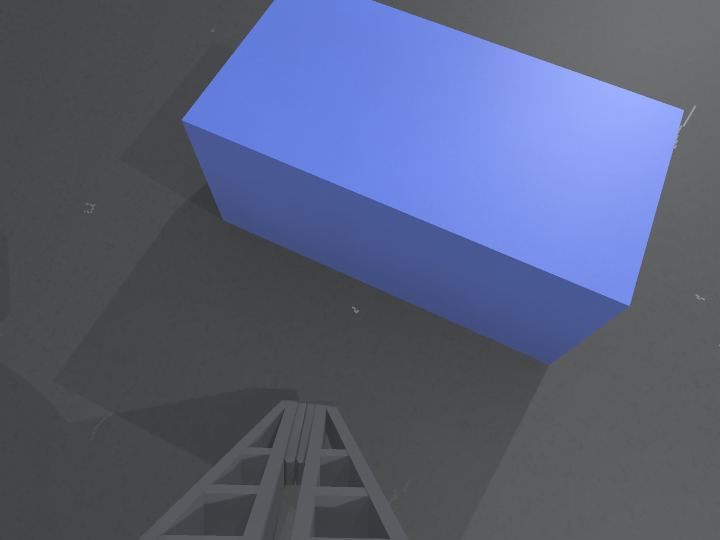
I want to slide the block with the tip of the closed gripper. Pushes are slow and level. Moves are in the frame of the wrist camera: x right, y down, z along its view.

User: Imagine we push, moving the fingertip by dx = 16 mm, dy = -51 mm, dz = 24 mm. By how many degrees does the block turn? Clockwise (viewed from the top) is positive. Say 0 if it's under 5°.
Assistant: 10

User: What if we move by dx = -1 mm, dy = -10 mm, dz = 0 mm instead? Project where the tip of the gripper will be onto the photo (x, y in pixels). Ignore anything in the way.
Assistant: [303, 371]

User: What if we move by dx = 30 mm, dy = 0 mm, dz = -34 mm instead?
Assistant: [451, 460]

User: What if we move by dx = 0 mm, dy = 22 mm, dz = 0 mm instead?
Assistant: [307, 500]
